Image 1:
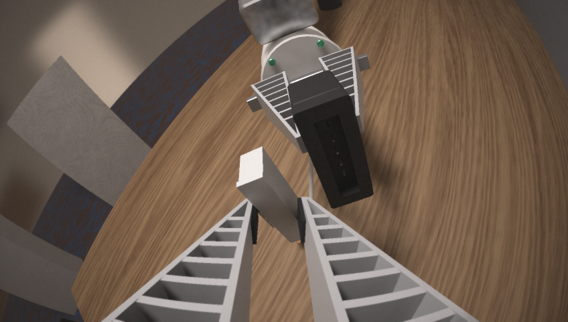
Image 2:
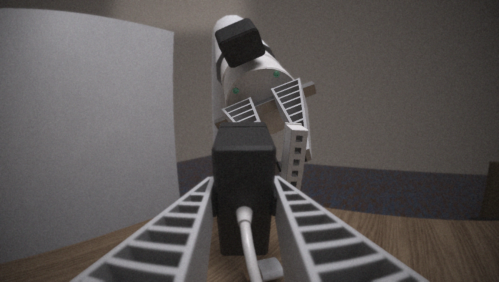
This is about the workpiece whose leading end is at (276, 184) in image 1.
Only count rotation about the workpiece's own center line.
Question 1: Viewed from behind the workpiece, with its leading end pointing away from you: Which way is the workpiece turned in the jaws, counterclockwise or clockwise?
Counterclockwise
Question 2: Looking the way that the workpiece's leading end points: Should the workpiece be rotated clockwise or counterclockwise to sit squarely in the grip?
Clockwise
